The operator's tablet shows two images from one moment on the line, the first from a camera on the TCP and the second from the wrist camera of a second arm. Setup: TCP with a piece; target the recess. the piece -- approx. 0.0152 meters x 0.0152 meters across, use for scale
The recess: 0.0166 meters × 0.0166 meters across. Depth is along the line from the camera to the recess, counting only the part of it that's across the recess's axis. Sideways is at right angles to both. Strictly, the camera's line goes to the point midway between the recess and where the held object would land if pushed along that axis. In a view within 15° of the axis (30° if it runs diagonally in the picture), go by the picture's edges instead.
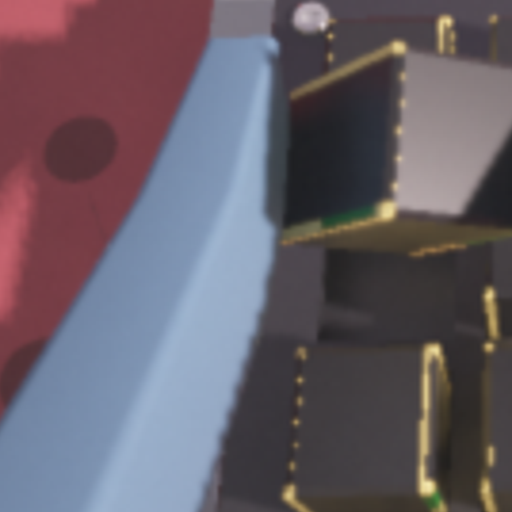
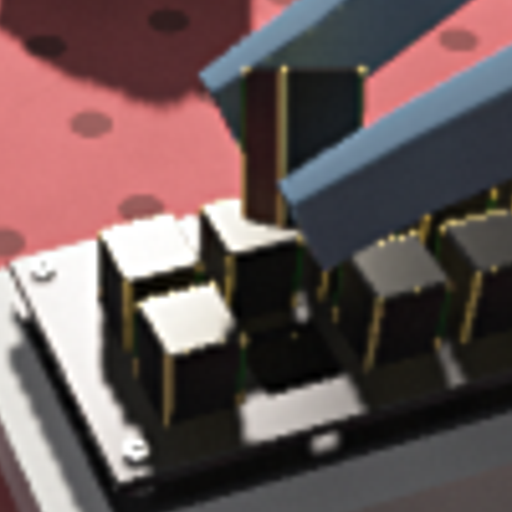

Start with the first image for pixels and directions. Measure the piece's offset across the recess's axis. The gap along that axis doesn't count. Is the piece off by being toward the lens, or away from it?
Away from the lens, 1.0 mm.
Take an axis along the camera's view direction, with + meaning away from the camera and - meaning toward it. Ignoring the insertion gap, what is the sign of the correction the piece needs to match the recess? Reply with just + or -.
-
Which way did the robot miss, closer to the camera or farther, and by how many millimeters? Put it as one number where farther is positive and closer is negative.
+1.0 mm
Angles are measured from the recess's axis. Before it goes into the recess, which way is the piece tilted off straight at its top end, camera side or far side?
Camera side
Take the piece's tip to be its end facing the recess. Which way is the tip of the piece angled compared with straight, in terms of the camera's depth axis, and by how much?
Away from the camera, 24°
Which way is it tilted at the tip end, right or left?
left
